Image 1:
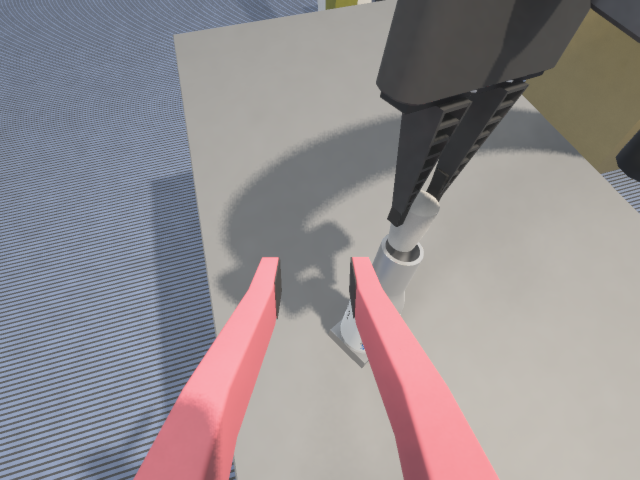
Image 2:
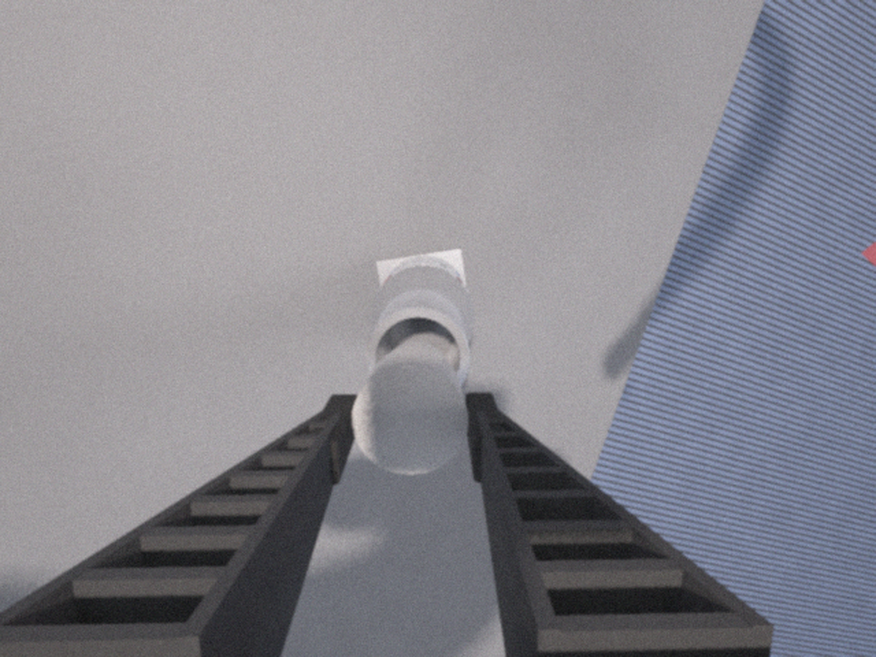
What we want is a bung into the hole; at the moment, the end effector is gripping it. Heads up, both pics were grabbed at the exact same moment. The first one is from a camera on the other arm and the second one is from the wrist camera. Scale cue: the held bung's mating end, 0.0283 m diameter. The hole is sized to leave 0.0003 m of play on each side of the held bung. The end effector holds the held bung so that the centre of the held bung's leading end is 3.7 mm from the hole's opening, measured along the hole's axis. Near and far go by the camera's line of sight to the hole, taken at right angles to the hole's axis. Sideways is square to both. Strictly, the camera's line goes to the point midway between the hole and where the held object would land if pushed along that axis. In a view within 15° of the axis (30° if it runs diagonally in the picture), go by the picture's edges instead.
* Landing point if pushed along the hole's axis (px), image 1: (399,244)
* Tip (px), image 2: (416,372)
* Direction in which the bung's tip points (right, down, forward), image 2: [-0.01, -0.20, 0.98]

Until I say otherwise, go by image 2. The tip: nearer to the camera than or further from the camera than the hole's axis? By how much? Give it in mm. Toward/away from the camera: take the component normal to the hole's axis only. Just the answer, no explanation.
Further, 4.0 mm

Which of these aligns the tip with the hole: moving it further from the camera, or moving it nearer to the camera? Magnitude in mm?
Nearer, 4.0 mm
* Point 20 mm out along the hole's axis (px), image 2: (415,375)
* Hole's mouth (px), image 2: (417,358)
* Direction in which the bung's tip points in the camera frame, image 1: [-0.15, 0.67, 0.73]
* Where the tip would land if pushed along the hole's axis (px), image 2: (416,369)
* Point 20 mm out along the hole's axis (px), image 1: (410,231)

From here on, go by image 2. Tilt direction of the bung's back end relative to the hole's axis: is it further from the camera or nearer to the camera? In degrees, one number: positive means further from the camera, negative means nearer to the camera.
0
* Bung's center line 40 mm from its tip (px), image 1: (418,204)
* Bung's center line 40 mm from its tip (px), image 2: (410,417)
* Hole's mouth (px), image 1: (402,248)
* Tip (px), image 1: (401,241)

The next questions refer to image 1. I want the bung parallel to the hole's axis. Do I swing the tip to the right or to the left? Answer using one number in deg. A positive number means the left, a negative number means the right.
0
